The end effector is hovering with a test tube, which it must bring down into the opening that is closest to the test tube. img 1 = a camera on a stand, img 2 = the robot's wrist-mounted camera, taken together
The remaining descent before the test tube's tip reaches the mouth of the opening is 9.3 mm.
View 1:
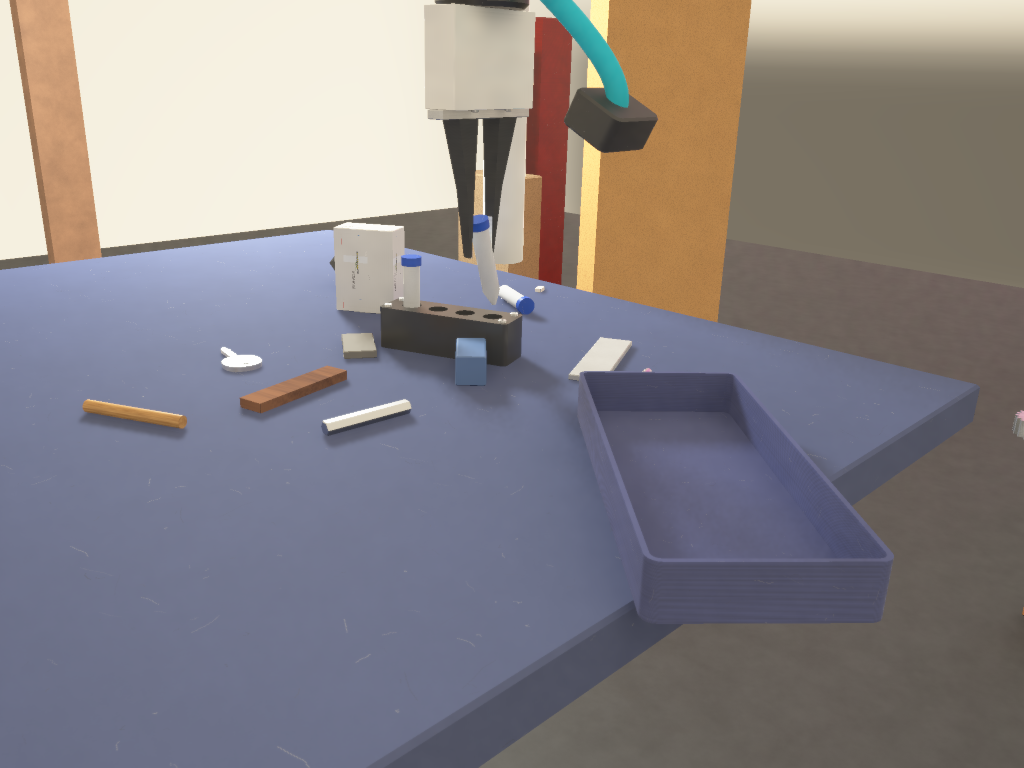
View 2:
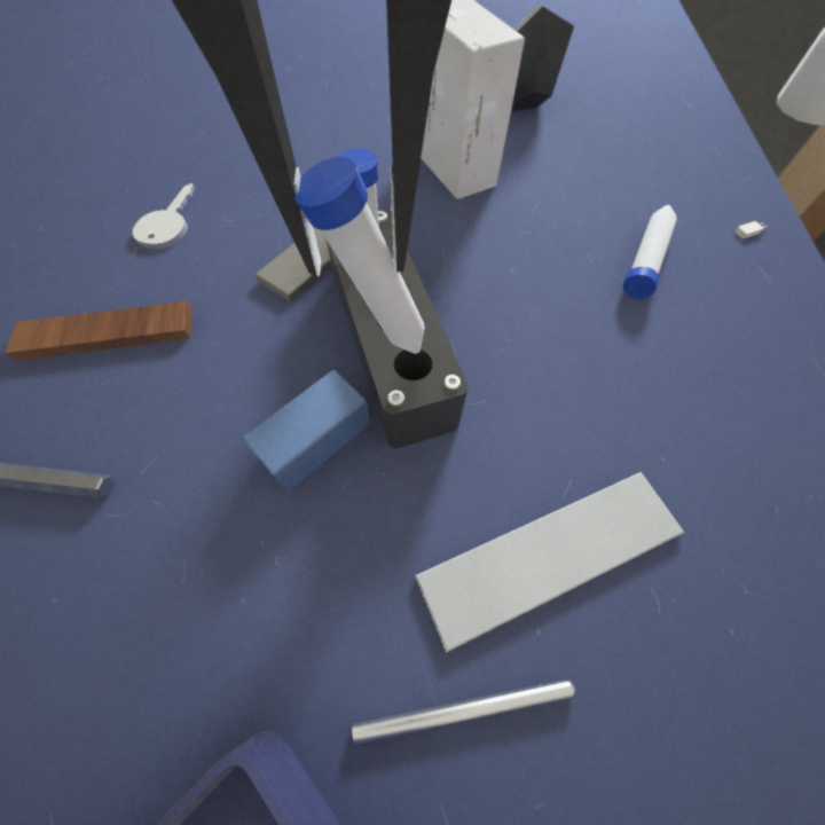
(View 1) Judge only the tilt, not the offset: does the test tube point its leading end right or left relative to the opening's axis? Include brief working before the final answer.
Leading end at [494, 304]
50 mm back along its center line: [481, 241]
If it were straight, that would be at [495, 235]
The difference has a component of 13.3 px left
At about 1.42 px/mm, that's 13.3 / 1.42 = 9.4 mm
Its top leans asin(9.4 / 50) = 11° that way, so its leading end points right
So: right
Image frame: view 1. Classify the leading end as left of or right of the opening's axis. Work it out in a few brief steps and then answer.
Leading end at [494, 304], opening at [492, 316]
Gap along the axis ≈ 9.3 mm
Pushed straight in, it lands at [493, 316]
Its miss has a component of 1.1 px right
Scale that way ≈ 1.37 px/mm
Offset = 1.1 / 1.37 = 0.8 mm
So: right
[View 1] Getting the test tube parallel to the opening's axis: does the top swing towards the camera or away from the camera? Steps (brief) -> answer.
If it were straight, the test tube would be seen about 76° from end-on
It's seen about 62° from end-on
Its top leans 76 - 62 = 14° towards the camera, so its leading end points away from the camera
So: away
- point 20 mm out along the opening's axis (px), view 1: [493, 289]
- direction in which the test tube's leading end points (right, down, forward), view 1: [0.16, 0.81, 0.56]
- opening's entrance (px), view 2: [413, 364]
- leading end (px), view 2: [416, 349]
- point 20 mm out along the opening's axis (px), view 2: [413, 330]
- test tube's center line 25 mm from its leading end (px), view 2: [391, 304]
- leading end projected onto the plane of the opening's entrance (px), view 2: [416, 364]
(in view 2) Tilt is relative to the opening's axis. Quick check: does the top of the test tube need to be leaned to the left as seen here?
No.
